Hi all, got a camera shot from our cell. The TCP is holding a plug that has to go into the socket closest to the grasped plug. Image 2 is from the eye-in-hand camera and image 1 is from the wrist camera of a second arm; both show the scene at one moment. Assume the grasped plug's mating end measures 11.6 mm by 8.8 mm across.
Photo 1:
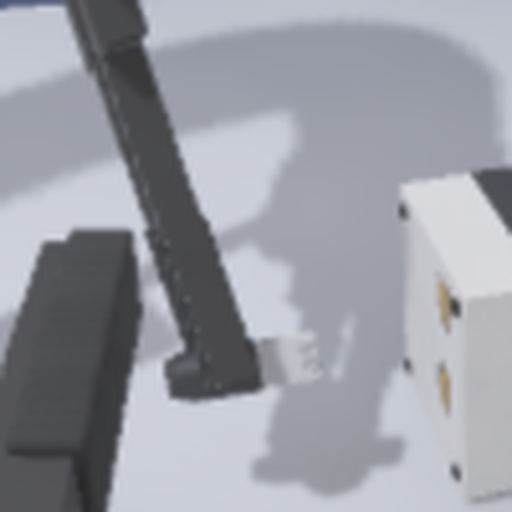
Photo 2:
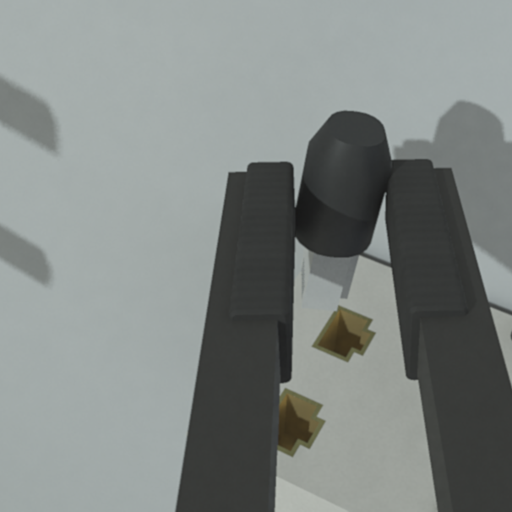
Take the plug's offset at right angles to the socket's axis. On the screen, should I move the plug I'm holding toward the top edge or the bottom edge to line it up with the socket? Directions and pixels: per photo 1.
top

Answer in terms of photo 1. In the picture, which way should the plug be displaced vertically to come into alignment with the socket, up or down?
Up

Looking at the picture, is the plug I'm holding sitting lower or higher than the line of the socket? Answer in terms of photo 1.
lower

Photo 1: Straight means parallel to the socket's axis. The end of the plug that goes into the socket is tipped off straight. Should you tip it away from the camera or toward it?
away

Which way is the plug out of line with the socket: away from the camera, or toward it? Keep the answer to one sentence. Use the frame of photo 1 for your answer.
It is out of line away from the camera.
